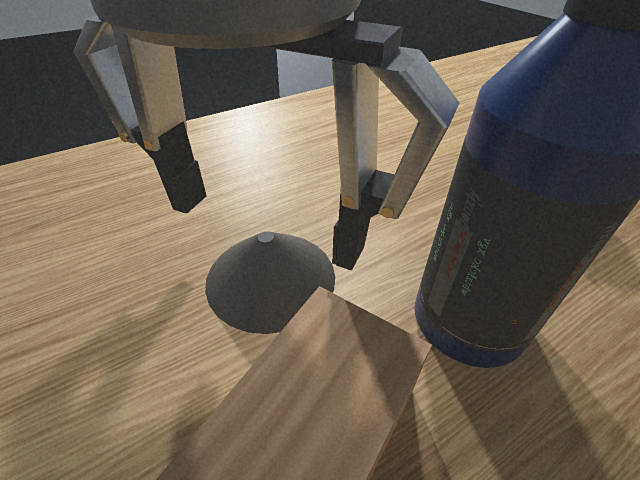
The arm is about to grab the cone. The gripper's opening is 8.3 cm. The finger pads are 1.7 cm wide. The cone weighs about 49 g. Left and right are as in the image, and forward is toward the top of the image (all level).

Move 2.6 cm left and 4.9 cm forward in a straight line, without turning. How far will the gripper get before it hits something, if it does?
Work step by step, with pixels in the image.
Path of the gripper's tip: (263, 227) to (229, 172)
Height above the table: 4.0 cm to 4.0 cm
Nothing is in the way.
Answer: All the way
